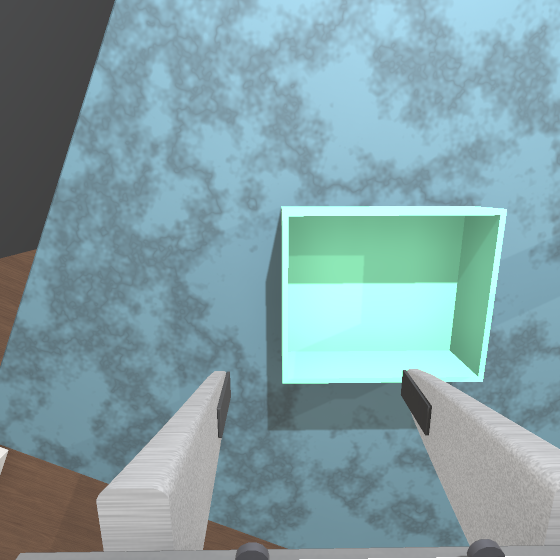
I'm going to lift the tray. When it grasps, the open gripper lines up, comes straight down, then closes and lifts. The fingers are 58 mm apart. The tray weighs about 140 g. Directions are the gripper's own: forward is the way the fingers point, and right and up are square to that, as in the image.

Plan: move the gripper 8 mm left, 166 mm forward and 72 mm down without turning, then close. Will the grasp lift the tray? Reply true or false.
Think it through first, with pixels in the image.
Open fingertips: (248, 359) and (318, 359)
Their height above the table: 16 mm
Way in: a finger hits the tray at (324, 378).
Answer: false

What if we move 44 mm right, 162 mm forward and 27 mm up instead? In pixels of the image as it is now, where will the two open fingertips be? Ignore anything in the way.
(313, 239) and (390, 239)

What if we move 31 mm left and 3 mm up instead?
(137, 376) and (310, 374)
